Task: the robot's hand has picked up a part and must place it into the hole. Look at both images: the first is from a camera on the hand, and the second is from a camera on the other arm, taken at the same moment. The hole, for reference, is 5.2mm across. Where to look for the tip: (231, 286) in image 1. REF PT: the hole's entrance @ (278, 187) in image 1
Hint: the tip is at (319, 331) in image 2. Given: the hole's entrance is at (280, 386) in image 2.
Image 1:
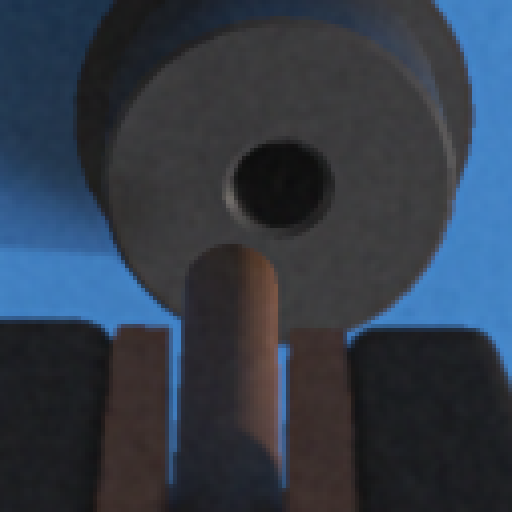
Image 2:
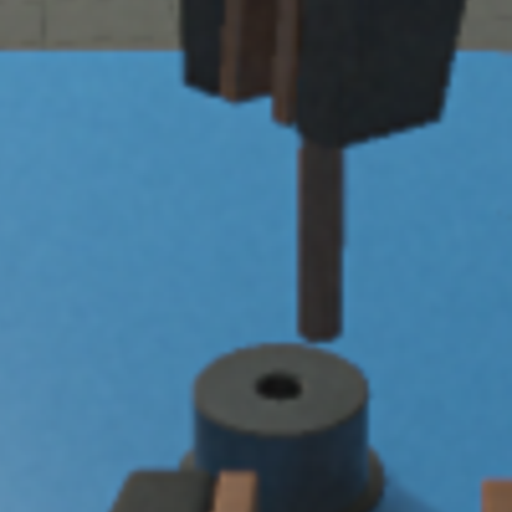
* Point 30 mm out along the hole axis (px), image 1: (296, 413)
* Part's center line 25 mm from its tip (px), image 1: (226, 490)
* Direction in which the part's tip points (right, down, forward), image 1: [0.05, -0.36, 0.93]
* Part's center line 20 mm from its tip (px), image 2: (322, 164)
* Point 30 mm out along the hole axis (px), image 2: (279, 134)
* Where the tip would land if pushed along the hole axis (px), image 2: (318, 384)
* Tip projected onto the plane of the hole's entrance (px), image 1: (229, 242)

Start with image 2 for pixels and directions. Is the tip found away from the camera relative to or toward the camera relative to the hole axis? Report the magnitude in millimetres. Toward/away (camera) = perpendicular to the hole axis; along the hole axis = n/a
Away, 0.3 mm

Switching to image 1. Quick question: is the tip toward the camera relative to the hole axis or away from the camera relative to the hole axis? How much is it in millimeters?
Away, 3.1 mm
